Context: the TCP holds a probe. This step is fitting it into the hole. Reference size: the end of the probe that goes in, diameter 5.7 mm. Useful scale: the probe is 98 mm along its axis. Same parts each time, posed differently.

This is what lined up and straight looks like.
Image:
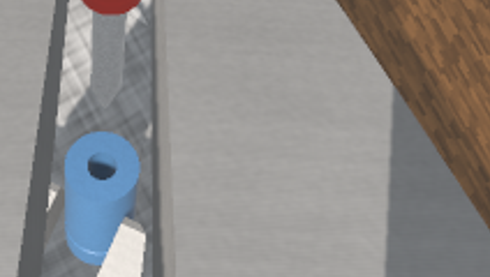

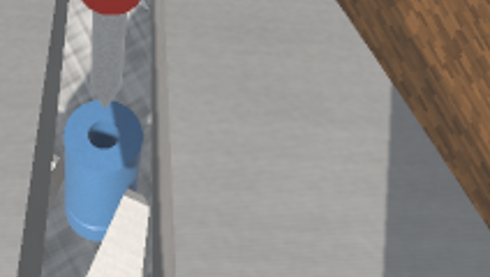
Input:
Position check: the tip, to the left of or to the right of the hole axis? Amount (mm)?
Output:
0.0 mm

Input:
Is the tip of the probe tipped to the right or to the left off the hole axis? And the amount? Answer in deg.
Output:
0°

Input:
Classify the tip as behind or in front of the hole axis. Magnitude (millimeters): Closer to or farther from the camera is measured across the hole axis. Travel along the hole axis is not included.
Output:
0.0 mm

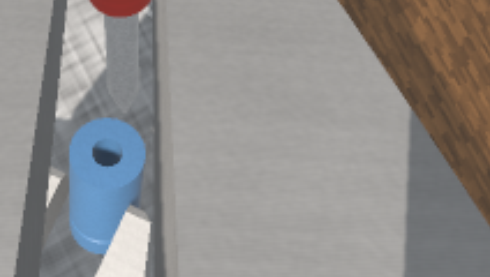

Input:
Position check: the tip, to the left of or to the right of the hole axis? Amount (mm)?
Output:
right, 2.8 mm

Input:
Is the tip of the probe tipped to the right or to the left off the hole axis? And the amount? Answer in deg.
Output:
right, 3°

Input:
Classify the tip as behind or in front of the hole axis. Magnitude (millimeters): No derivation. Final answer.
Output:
in front, 1.5 mm

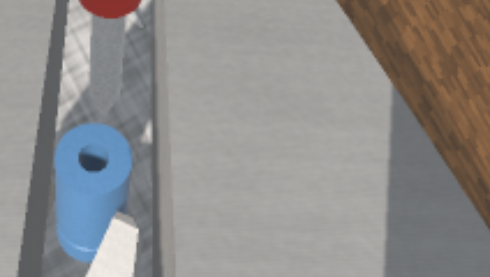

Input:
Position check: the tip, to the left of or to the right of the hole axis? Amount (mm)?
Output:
right, 1.5 mm

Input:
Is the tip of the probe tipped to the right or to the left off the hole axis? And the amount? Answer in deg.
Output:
0°

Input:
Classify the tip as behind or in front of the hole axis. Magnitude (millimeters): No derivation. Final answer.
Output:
in front, 0.4 mm

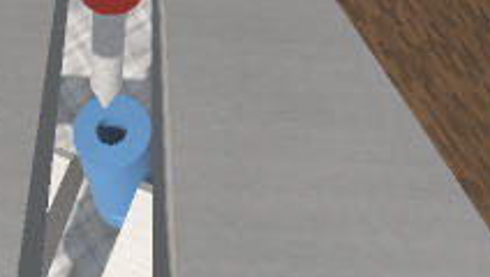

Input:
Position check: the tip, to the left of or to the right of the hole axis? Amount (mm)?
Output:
0.0 mm

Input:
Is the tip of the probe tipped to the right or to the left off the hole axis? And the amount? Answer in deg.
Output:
left, 9°

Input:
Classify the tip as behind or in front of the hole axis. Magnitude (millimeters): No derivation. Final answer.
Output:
0.0 mm

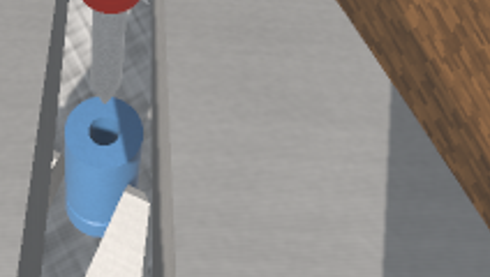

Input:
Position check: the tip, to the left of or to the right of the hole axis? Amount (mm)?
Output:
left, 0.1 mm

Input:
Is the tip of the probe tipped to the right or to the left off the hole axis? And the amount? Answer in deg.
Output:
0°

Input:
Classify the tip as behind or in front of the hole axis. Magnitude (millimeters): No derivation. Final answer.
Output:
behind, 0.1 mm

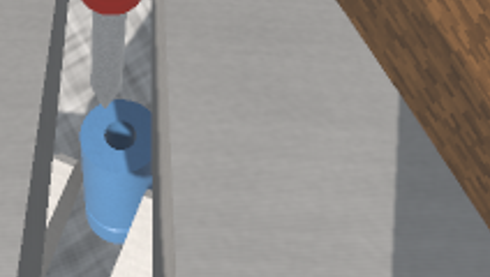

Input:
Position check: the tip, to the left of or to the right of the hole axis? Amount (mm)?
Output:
left, 2.8 mm

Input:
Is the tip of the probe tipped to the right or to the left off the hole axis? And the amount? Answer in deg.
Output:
left, 2°

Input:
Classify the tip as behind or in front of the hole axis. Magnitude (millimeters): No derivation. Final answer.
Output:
behind, 1.8 mm

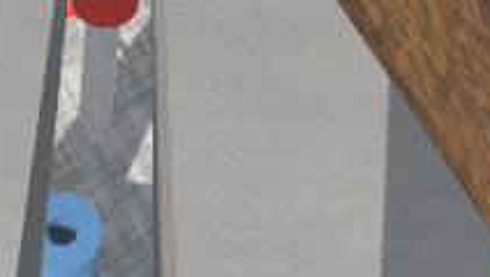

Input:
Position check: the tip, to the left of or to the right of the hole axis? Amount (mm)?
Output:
right, 5.3 mm

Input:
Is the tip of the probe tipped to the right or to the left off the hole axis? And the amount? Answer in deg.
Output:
left, 2°

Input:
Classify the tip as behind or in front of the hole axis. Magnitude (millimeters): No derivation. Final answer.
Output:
behind, 7.1 mm
